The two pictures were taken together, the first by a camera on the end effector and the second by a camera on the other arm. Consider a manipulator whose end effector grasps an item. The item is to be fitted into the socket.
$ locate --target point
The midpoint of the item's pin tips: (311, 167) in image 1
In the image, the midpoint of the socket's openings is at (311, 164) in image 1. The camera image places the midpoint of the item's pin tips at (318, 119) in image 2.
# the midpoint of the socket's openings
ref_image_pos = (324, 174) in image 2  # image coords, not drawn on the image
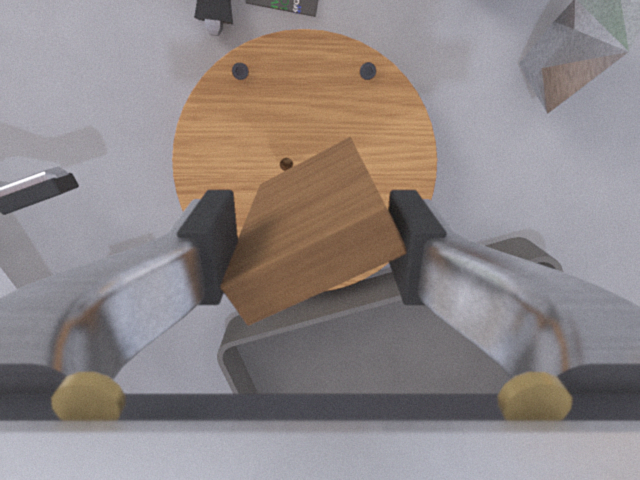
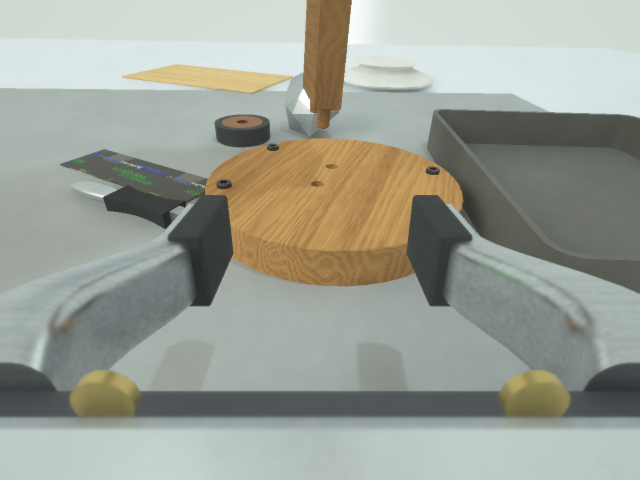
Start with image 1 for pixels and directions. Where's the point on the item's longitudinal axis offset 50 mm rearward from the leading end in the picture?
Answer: (311, 223)

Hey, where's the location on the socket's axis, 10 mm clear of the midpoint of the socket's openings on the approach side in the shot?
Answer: (311, 169)

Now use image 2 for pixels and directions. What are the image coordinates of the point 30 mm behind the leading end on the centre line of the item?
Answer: (324, 35)

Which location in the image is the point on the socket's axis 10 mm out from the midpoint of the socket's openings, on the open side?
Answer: (325, 152)

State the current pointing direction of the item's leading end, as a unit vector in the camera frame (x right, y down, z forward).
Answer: [-0.07, 0.82, 0.56]

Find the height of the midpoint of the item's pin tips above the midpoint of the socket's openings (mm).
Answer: 23.7 mm

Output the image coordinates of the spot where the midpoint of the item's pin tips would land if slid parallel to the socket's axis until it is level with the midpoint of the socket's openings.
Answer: (317, 173)

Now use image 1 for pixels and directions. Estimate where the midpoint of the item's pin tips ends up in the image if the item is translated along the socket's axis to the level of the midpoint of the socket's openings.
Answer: (311, 155)

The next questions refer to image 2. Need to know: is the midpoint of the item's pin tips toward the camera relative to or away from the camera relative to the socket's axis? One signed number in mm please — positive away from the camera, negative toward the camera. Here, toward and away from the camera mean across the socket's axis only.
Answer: 1.0

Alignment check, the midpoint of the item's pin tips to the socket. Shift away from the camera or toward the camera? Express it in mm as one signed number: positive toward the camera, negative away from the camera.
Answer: 1.0

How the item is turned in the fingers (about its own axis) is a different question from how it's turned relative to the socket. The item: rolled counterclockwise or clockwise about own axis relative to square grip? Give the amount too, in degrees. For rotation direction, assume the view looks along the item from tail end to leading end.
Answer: counterclockwise, 28°

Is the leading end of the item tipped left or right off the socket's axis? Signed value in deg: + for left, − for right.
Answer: 3

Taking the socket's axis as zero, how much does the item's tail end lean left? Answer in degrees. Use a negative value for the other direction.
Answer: -3

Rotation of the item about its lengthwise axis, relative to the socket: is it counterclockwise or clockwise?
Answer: counterclockwise
